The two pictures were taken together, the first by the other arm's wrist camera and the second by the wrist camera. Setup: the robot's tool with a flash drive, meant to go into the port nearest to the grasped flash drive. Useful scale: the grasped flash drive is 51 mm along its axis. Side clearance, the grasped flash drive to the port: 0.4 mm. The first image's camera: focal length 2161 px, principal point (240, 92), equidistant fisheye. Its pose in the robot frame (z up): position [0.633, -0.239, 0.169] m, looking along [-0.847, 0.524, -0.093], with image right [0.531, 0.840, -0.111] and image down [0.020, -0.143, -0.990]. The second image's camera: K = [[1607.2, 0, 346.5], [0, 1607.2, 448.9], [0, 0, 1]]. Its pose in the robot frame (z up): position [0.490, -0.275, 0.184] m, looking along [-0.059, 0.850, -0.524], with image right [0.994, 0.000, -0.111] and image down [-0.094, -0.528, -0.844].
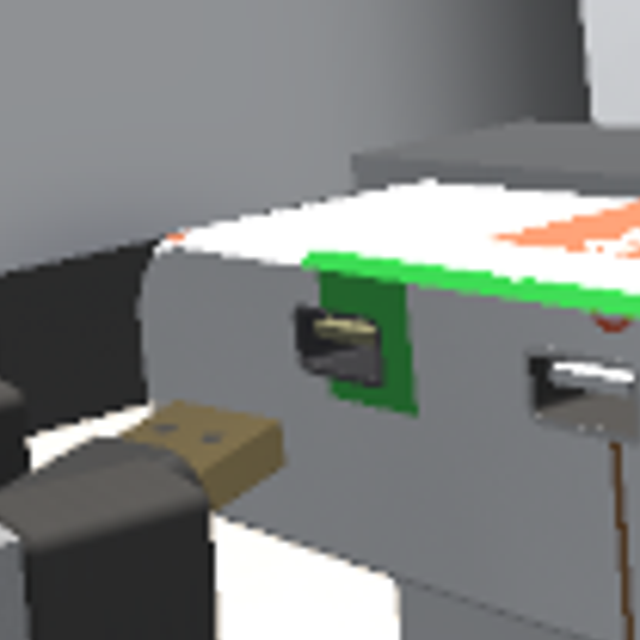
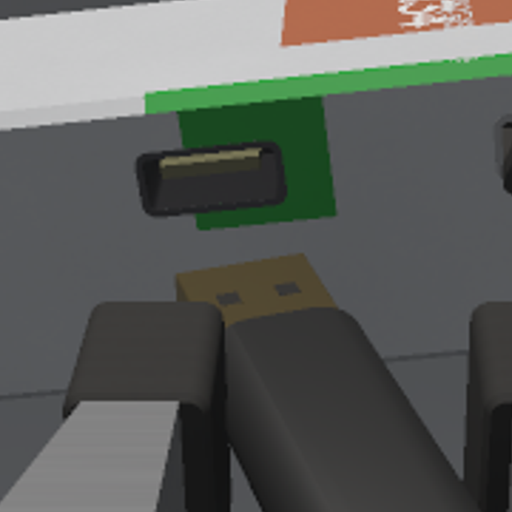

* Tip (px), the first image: (231, 431)
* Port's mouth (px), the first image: (338, 346)
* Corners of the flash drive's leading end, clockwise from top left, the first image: (175, 398), (282, 418), (288, 465), (182, 444)
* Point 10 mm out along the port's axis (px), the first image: (247, 368)
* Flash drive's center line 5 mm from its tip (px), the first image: (196, 453)
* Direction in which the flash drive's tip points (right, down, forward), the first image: [0.60, -0.27, 0.75]
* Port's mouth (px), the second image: (211, 179)
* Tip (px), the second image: (240, 283)
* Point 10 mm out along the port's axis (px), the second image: (203, 221)
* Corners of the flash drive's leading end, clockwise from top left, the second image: (174, 272), (303, 251), (303, 293), (176, 315)
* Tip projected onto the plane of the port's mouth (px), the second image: (248, 219)
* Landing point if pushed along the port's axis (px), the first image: (361, 396)
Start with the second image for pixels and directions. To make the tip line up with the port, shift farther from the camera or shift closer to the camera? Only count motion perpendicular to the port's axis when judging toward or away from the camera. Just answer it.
Closer
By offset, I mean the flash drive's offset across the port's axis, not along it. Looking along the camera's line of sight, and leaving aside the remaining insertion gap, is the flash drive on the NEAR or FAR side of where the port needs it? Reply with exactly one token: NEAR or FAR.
FAR
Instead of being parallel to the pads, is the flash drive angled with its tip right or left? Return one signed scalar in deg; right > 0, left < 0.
-19
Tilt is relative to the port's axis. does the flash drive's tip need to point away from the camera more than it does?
yes
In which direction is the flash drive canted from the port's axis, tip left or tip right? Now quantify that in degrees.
20° left
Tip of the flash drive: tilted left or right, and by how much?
Left by 20°
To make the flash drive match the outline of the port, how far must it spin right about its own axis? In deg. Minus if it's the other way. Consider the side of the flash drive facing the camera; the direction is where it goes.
-6
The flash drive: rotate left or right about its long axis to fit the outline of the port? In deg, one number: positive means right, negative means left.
-6
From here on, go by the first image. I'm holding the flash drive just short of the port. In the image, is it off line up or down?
down
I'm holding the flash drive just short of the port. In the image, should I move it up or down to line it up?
up
